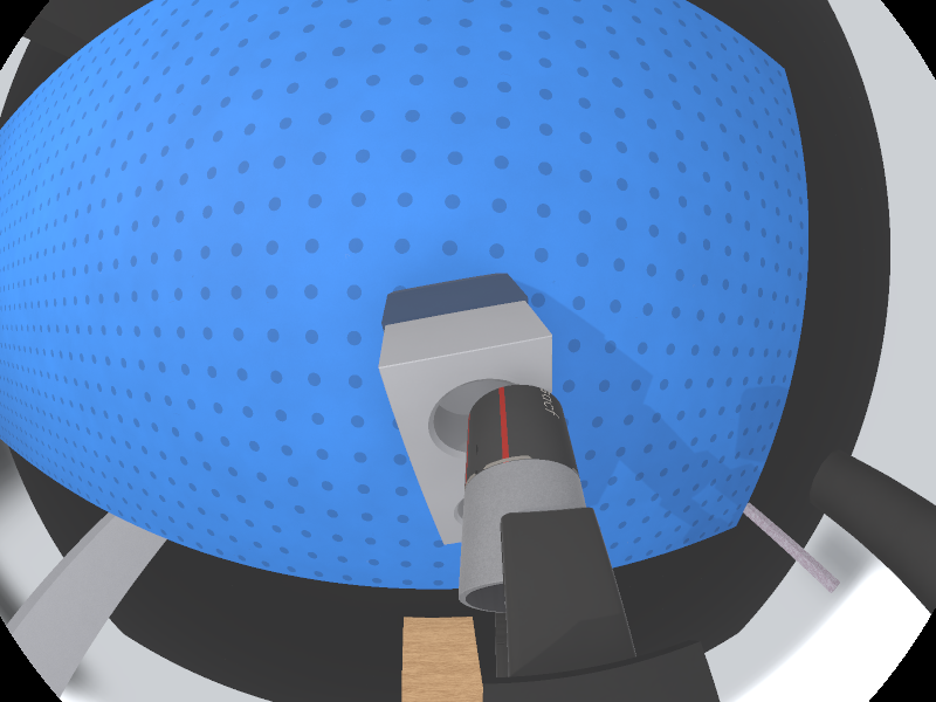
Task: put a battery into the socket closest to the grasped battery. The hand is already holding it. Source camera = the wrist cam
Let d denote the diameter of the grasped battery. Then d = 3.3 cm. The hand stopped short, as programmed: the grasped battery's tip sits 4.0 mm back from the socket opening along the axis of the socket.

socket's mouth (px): [482, 423]
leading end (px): [516, 421]
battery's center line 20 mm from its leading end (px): [520, 467]
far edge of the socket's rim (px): [494, 453]
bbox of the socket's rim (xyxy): [434, 384, 529, 456]
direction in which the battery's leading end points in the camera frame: [0.04, -0.52, 0.85]
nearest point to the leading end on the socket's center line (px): [485, 431]
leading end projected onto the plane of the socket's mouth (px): [513, 413]
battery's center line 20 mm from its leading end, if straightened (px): [532, 464]
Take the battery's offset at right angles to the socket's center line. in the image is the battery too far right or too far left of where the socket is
too far right
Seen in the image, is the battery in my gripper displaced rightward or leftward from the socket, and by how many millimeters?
Rightward, 11.2 mm
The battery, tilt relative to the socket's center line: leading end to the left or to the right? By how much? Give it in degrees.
right, 11°
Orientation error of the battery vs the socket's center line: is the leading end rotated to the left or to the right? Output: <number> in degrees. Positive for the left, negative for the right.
-11
